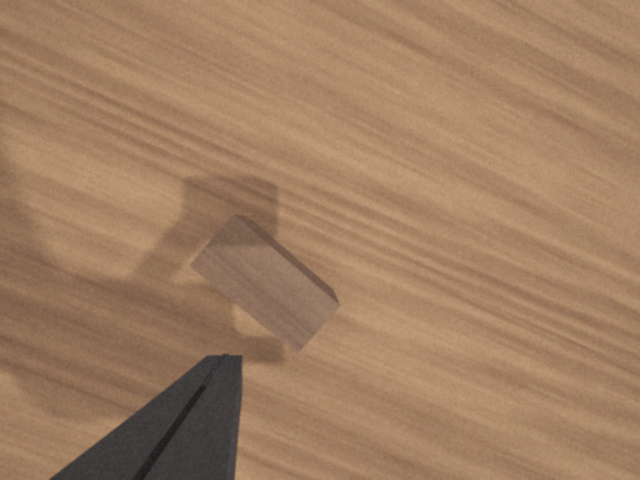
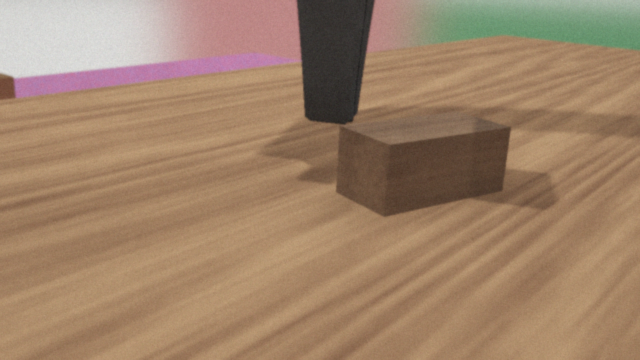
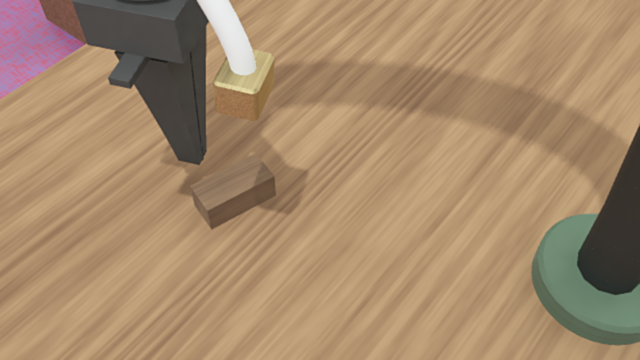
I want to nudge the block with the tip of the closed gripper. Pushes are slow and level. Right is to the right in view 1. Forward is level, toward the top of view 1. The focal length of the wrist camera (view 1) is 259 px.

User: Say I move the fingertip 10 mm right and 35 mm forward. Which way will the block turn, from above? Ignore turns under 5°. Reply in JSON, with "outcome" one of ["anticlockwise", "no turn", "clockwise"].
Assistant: {"outcome": "clockwise"}

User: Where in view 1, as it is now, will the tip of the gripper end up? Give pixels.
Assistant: [248, 287]

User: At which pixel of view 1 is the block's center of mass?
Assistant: [270, 279]

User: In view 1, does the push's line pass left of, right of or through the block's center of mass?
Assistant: Left of it
